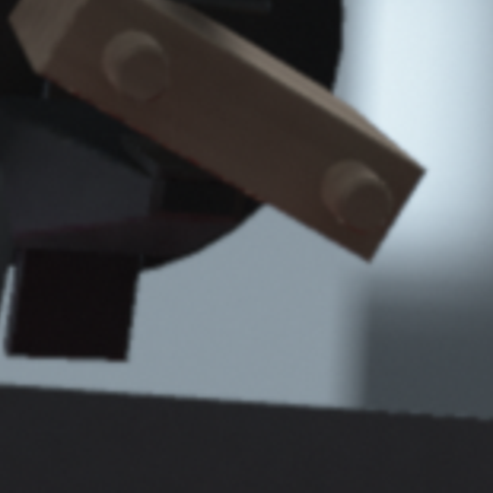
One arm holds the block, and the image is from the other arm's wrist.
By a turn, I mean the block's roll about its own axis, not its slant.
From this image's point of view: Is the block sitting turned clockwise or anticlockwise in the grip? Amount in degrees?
clockwise, 24°

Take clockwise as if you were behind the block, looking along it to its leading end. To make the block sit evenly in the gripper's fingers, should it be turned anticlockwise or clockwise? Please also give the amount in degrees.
clockwise, 24°

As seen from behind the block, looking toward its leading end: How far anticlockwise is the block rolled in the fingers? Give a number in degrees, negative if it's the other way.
+24
